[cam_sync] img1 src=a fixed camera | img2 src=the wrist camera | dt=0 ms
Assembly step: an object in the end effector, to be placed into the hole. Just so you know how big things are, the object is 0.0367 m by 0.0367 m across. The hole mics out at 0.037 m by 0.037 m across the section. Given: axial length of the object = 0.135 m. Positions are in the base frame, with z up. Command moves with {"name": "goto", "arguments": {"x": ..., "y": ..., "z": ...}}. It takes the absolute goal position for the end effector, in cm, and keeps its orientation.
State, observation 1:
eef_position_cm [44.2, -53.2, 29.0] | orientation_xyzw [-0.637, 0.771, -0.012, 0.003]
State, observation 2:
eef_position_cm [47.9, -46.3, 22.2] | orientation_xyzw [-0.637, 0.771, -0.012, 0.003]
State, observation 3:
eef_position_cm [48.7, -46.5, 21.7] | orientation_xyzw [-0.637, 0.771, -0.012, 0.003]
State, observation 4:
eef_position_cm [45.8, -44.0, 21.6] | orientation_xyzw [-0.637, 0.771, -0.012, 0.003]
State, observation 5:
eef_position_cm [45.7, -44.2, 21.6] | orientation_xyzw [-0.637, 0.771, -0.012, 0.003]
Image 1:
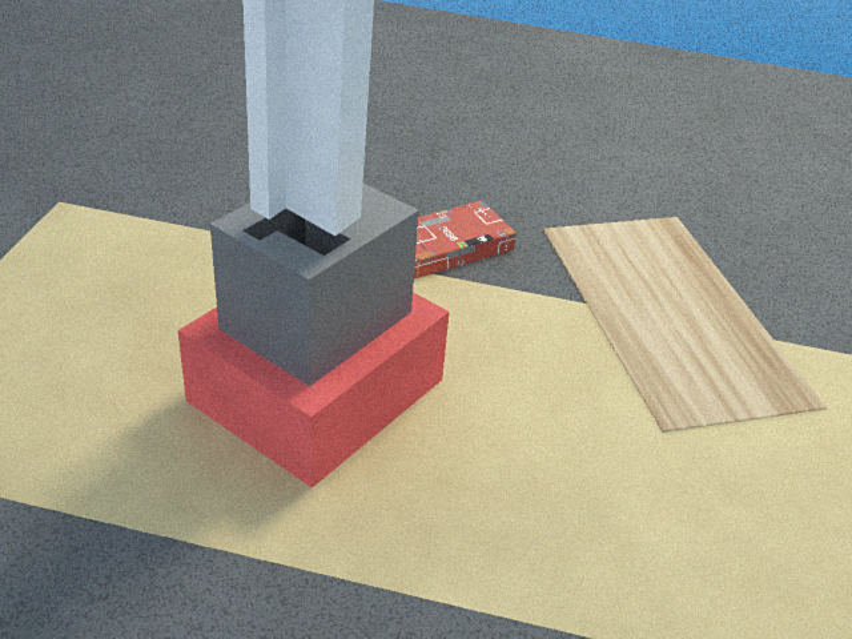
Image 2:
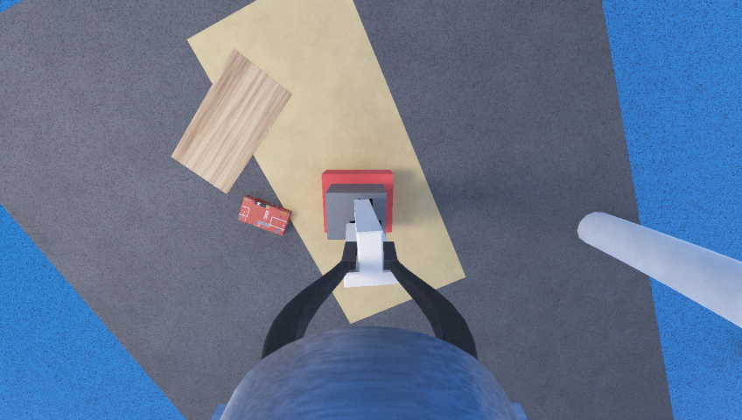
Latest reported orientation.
[-0.637, 0.771, -0.012, 0.003]
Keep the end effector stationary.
{"name": "goto", "arguments": {"x": 45.7, "y": -44.2, "z": 21.6}}
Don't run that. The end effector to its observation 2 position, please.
{"name": "goto", "arguments": {"x": 47.9, "y": -46.3, "z": 22.2}}
